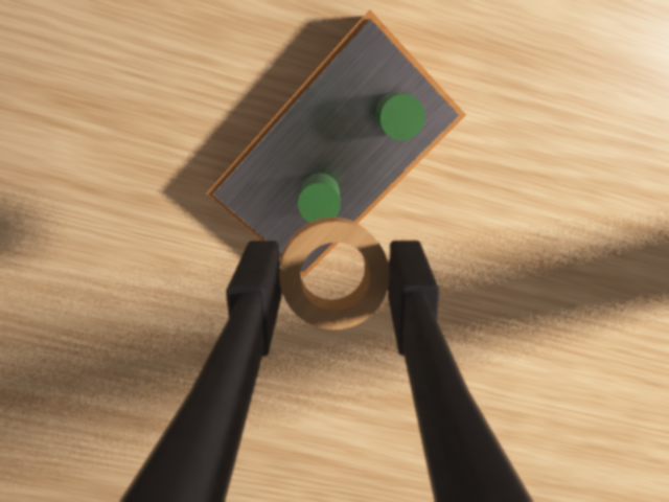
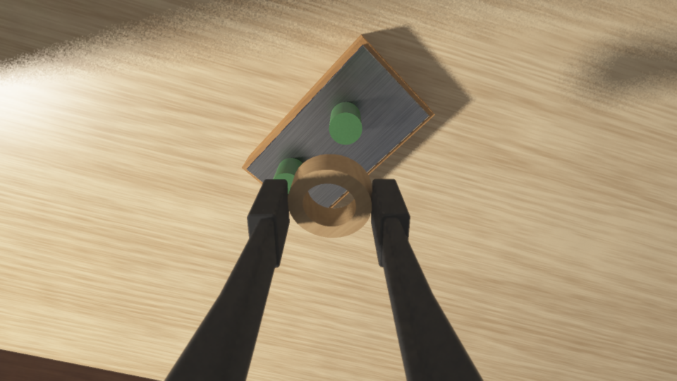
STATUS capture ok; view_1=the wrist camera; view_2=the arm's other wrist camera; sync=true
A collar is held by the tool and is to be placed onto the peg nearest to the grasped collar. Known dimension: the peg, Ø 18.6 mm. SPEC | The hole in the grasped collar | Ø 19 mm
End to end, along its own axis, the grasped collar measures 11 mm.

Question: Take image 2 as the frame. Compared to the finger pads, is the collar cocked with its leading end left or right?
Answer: right
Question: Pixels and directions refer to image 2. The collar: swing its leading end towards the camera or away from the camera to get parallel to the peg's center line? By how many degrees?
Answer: away, 9°
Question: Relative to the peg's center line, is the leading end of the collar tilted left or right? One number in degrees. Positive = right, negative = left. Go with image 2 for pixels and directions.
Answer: 3
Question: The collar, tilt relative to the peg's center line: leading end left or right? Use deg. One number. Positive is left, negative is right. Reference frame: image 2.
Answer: -3
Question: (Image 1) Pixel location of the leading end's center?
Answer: [332, 268]
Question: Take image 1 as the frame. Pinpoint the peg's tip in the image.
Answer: [319, 204]
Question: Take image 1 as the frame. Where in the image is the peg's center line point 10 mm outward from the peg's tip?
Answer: [318, 210]
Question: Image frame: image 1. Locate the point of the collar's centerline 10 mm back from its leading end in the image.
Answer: [335, 275]
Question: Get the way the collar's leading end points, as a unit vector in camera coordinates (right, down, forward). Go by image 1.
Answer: [-0.10, -0.19, 0.98]
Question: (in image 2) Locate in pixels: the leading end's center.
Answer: [332, 188]
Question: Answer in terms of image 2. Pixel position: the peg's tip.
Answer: [345, 128]
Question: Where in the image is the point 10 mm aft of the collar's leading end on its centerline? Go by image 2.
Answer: [329, 204]
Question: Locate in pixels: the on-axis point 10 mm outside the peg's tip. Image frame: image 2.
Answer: [345, 134]
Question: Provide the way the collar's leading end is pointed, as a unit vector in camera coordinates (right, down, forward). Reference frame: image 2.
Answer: [0.08, -0.57, 0.82]
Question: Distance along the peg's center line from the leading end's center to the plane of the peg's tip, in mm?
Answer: 76.8 mm
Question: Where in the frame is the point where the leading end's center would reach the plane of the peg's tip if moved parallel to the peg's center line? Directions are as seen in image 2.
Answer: [336, 128]
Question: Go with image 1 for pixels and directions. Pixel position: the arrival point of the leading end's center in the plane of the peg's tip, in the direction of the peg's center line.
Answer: [330, 205]
